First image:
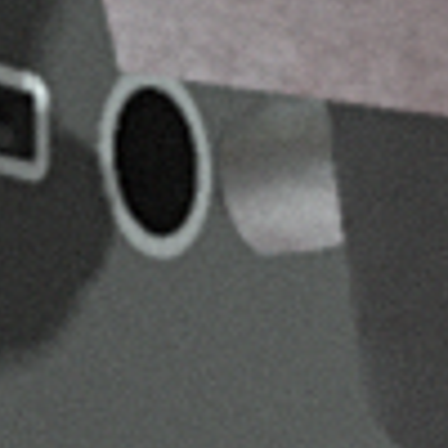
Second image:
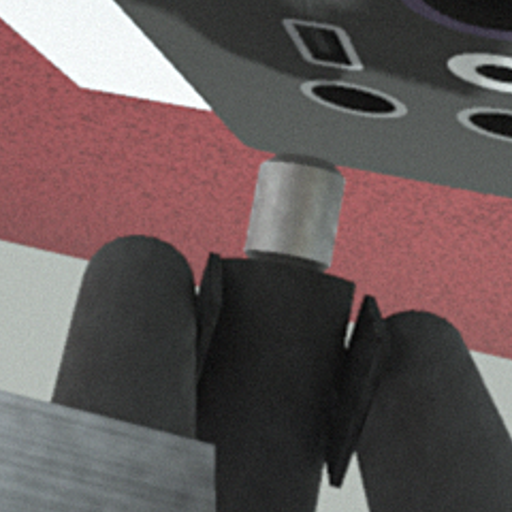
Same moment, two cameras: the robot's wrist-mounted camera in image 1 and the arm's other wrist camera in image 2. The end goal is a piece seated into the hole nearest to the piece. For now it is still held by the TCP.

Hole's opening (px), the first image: (156, 161)
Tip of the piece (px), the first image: (240, 180)
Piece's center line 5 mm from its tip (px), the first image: (304, 169)
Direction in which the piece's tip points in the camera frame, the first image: [-0.91, 0.15, 0.40]
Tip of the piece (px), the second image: (305, 160)
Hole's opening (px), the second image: (353, 99)
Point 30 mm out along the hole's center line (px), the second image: (296, 329)
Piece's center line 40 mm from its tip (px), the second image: (245, 484)
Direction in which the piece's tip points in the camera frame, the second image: [0.19, -0.98, 0.11]
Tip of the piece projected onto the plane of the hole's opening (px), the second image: (324, 84)
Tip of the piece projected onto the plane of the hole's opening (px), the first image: (120, 194)

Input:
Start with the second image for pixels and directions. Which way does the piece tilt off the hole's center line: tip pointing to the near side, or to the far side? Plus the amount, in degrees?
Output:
Near side, 1°

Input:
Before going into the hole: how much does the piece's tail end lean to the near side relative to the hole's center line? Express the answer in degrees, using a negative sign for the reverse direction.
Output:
-1

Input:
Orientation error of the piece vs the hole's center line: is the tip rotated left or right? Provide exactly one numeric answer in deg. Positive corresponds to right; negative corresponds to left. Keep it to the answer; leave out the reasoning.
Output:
-4

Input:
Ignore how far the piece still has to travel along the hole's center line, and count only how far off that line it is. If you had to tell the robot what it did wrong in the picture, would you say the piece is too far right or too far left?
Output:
I'd say it's too far left.

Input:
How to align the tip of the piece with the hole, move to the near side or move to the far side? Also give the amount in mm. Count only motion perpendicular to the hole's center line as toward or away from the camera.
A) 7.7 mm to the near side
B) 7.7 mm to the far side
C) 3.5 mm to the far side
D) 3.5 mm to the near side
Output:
C

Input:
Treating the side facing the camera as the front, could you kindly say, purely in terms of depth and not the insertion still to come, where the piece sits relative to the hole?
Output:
In front of it
